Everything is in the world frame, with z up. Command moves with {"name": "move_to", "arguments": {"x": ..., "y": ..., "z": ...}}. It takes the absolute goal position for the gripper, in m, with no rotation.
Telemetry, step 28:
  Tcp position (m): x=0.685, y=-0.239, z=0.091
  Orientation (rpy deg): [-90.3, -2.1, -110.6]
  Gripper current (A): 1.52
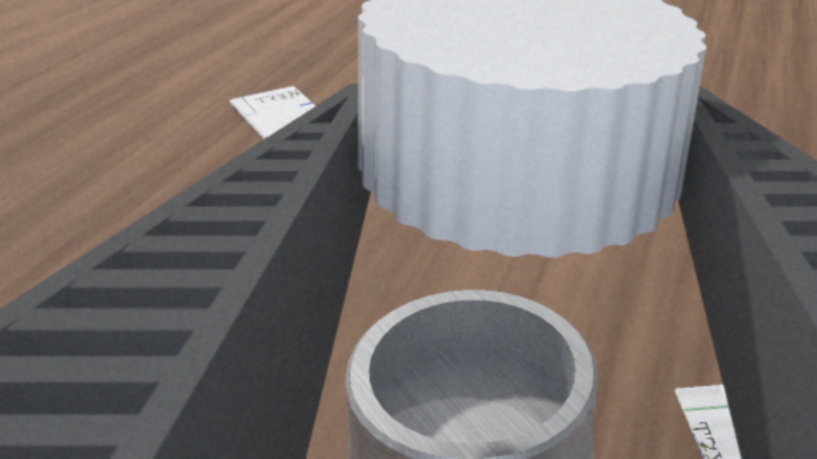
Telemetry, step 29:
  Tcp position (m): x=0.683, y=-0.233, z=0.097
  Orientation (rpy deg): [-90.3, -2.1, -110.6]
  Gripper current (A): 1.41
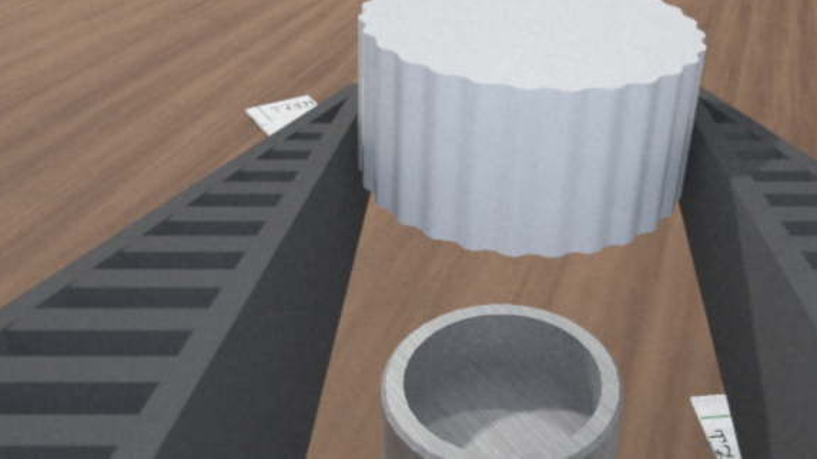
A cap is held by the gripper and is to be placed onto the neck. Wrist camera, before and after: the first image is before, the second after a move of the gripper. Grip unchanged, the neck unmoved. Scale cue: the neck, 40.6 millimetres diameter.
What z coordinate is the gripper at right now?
0.097 m
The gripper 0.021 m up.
{"name": "move_to", "arguments": {"x": 0.683, "y": -0.233, "z": 0.118}}
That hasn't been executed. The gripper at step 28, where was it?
x=0.685, y=-0.239, z=0.091
